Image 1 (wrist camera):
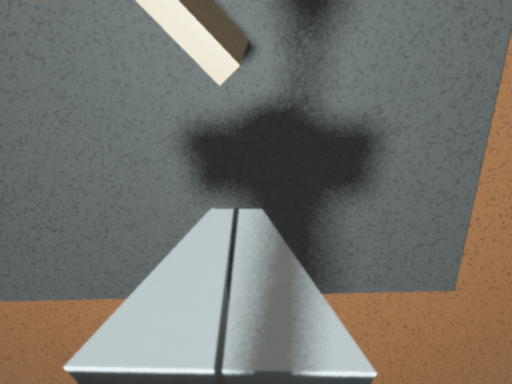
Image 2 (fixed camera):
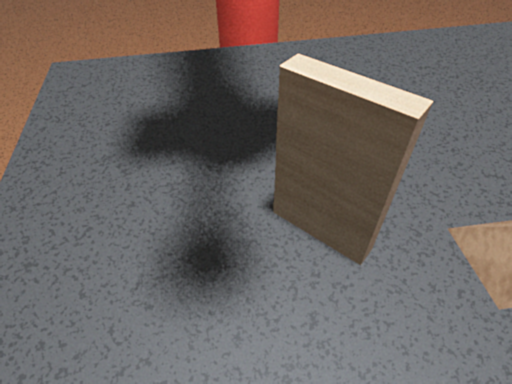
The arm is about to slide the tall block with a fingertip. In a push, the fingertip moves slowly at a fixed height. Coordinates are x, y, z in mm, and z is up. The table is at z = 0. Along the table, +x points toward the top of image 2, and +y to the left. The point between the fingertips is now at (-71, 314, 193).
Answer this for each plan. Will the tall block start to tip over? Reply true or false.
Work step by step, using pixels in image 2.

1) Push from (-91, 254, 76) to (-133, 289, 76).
Center of mass: (332, 171)
Path: (375, 97) to (317, 152)
The push is 76 mm up, and the edge of the base is 7 mm past the center of mass.
Tipping takes table friction over about 0.1, and most tables have more.
Answer: true
